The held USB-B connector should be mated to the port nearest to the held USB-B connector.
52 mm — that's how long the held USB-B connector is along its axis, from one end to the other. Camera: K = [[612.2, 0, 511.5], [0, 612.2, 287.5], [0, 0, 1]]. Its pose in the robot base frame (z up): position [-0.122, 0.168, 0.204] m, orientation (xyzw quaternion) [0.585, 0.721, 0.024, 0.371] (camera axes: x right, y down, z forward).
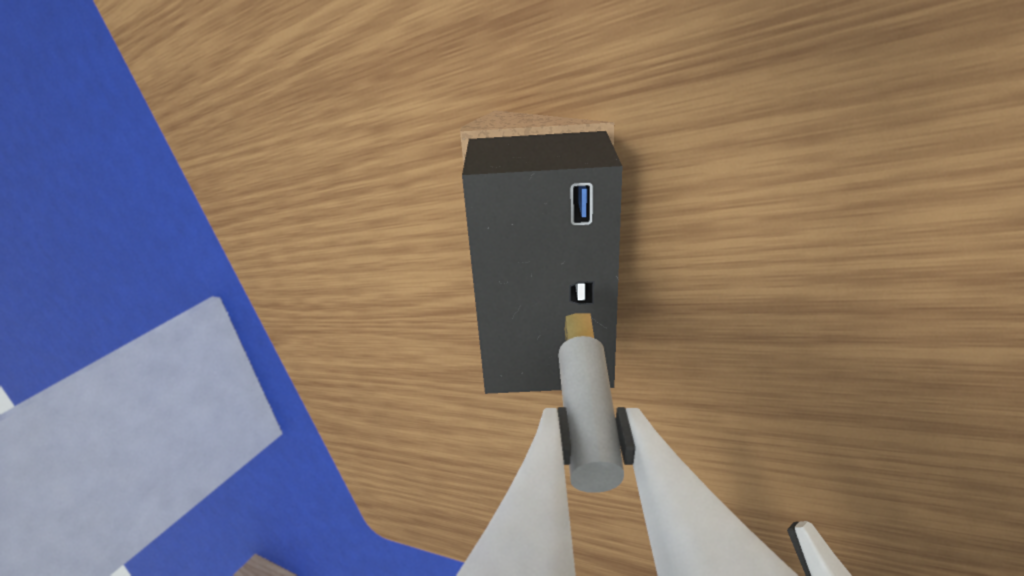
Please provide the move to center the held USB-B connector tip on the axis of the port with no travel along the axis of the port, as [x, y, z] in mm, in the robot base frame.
[5.8, 4.2, -2.1]
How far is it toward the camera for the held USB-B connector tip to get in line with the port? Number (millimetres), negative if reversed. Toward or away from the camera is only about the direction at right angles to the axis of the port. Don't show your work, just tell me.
-7
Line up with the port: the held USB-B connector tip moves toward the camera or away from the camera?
away
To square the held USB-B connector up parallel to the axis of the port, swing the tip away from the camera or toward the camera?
away
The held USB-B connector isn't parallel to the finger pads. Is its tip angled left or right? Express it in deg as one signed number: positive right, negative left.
-1
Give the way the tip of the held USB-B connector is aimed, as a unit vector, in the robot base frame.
[-0.14, -0.52, -0.84]
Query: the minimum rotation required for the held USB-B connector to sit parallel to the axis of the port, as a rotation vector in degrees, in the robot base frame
[1, -10, 6]
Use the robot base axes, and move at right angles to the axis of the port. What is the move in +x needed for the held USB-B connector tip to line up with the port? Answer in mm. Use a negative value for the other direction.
6
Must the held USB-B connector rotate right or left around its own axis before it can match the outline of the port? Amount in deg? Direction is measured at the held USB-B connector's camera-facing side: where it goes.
left, 3°
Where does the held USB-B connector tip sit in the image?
(577, 322)
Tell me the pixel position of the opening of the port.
(581, 293)
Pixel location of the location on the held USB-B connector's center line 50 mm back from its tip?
(596, 469)
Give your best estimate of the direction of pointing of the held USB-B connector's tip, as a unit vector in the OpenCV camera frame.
[-0.01, -0.68, 0.74]
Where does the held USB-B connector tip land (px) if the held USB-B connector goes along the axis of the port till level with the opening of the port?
(569, 278)
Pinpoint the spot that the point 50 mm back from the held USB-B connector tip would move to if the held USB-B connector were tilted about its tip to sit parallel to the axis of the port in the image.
(597, 442)
